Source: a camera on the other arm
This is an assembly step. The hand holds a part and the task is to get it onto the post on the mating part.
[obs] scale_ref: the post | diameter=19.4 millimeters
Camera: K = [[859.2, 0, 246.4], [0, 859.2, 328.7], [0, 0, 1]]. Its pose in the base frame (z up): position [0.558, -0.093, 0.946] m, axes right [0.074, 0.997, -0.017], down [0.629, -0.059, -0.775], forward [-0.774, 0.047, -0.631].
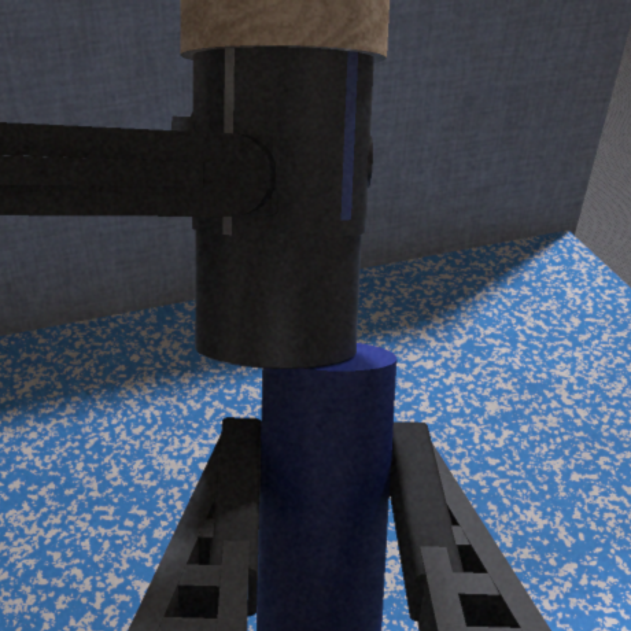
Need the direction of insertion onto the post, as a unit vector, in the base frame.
[0.46, -0.07, -0.89]

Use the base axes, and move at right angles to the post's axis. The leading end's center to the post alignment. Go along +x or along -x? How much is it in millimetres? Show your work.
Move right ≈ 7.9 mm, along [0.14, 0.99, 0.00]
Move to the far side ≈ -1.3 mm, along [-0.88, 0.13, -0.46]
x: 7.9 × 0.14 + -1.3 × -0.88 = 2.2 mm
Answer: +x, 2.2 mm

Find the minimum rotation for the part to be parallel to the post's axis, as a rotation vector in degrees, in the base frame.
[0, 0, 0]

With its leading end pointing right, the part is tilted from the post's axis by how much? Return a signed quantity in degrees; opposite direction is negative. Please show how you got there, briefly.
Leading end at [275, 349]
30 mm back along its center line: [280, 140]
If it were straight, that would be at [280, 140]
The difference has a component of 0.0 px right
At about 7.14 px/mm, that's 0.0 / 7.14 = 0.0 mm
Its tail end leans asin(0.0 / 30) = 0° that way
Answer: 0
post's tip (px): [329, 354]
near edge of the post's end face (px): [331, 370]
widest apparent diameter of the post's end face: 133 px
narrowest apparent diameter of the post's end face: 30 px
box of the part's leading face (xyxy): [194, 332, 356, 369]
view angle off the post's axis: 77°
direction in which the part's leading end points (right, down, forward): [-0.02, 0.98, 0.20]

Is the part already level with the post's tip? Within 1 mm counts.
yes
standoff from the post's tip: 0.2 mm
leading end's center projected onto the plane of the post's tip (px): [275, 350]
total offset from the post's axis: 8.0 mm
